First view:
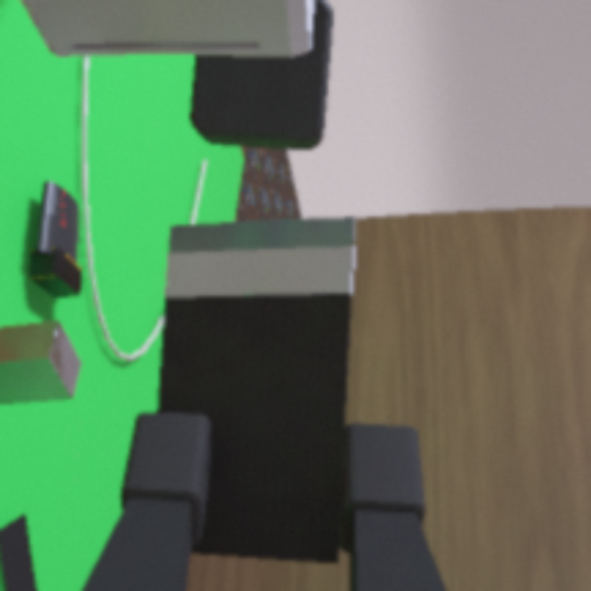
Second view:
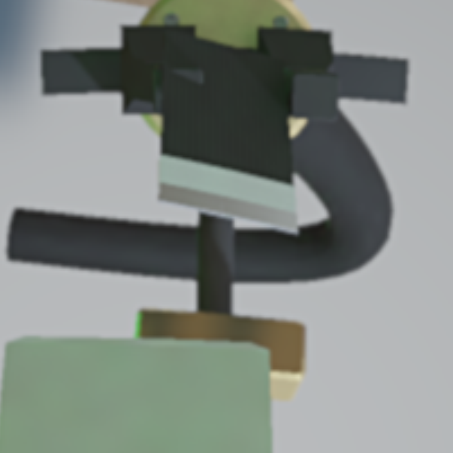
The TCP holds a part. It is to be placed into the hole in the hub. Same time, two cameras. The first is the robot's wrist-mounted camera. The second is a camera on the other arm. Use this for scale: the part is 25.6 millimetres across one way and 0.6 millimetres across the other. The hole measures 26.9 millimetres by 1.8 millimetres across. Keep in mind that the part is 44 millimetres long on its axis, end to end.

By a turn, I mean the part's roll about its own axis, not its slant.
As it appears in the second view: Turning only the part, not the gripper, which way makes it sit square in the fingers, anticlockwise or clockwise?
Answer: Anticlockwise
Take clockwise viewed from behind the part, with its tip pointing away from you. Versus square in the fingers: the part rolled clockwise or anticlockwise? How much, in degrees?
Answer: Anticlockwise, 19°
